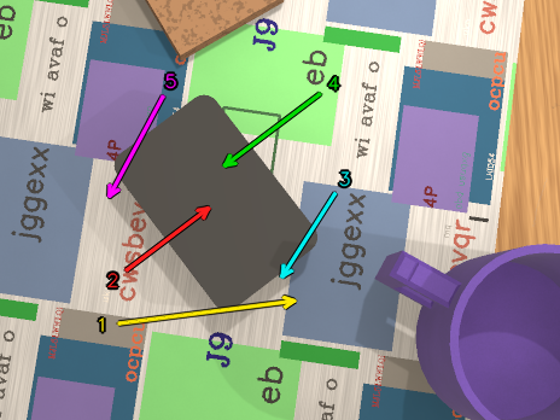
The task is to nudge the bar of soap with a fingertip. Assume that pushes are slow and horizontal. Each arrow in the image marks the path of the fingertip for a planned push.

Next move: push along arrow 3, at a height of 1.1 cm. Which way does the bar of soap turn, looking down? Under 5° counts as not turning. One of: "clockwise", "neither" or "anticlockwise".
clockwise

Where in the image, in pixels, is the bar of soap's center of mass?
(215, 204)

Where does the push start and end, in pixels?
From (334, 193) to (282, 276)
